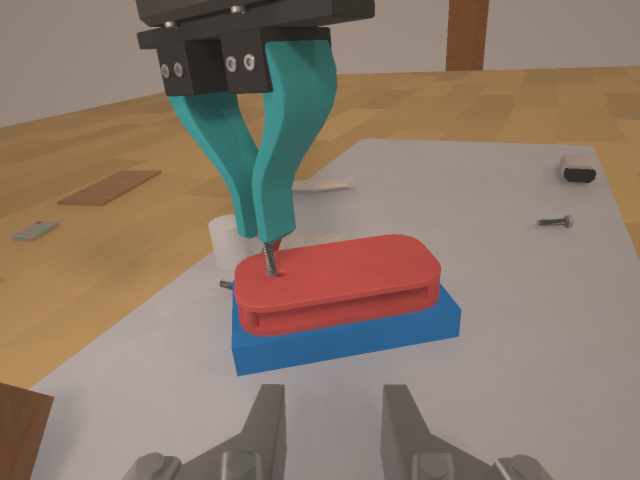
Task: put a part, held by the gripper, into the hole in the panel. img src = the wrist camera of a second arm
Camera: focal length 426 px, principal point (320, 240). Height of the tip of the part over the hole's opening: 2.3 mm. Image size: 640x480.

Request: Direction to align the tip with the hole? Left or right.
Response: Right
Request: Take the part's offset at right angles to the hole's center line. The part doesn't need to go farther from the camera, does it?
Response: Yes, it does.
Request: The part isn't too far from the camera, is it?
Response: No, it isn't.
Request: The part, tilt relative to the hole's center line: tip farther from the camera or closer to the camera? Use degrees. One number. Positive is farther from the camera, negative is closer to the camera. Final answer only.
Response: -4
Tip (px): (272, 274)
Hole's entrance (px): (280, 273)
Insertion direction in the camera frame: [0.07, 0.89, 0.45]
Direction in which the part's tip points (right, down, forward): [0.08, 0.92, 0.38]
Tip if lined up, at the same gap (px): (280, 268)
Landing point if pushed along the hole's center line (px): (272, 278)
